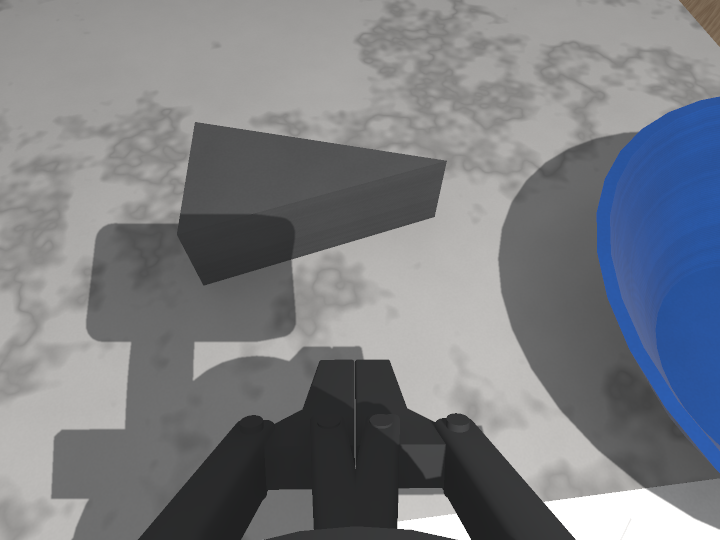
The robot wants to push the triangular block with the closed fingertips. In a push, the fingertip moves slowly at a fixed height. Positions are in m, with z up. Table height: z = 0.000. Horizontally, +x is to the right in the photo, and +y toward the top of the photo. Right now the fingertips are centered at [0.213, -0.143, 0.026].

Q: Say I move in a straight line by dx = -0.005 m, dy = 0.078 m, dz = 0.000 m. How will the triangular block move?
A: It slides, and turns counterclockwise by about 30° (seen from above).

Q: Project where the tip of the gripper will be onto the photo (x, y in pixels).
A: [341, 166]

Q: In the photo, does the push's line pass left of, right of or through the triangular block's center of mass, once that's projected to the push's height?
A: Right of it
